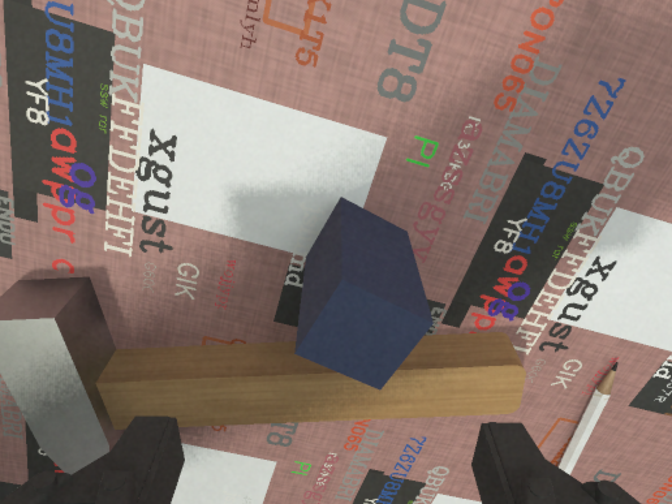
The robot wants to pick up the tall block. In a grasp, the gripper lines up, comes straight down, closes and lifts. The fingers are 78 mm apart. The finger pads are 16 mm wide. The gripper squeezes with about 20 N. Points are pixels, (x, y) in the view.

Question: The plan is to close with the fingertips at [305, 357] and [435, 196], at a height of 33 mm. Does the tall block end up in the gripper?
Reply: Yes.
